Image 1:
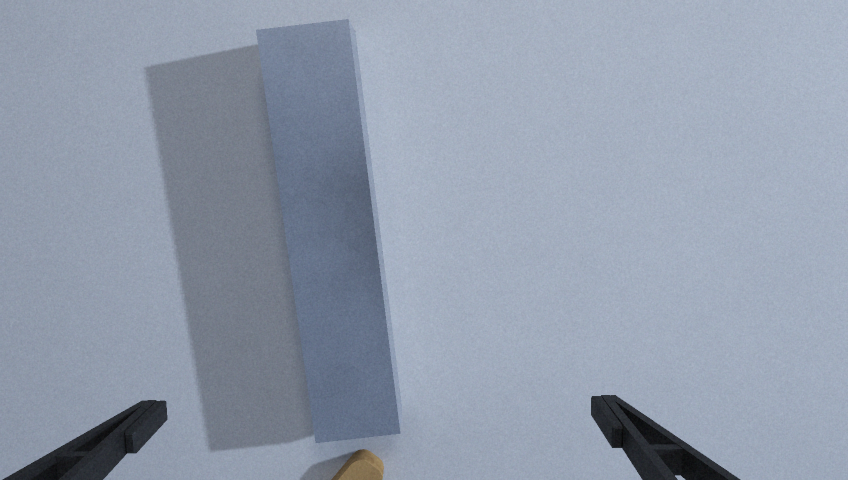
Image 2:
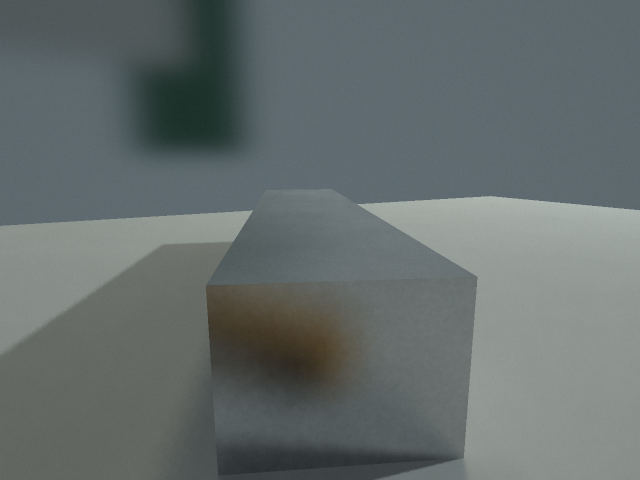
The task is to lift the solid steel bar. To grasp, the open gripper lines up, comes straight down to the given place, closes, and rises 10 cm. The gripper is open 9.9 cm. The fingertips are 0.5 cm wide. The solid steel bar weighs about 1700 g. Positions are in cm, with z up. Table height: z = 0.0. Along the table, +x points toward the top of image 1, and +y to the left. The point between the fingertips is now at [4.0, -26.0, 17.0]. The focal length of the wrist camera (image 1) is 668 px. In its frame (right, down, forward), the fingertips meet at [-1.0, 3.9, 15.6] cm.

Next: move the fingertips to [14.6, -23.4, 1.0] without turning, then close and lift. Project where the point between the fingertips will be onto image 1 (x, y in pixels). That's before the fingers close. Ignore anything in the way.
[339, 44]

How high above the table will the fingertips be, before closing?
1.0 cm

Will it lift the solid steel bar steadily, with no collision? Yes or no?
No

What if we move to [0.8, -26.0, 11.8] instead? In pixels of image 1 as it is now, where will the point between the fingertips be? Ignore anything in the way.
[390, 442]

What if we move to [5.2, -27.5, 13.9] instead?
[438, 323]

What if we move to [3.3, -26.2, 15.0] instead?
[390, 405]

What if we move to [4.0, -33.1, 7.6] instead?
[583, 309]

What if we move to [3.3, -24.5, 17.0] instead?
[314, 438]

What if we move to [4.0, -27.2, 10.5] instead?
[425, 331]

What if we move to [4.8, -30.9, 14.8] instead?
[566, 346]

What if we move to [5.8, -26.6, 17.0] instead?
[403, 332]
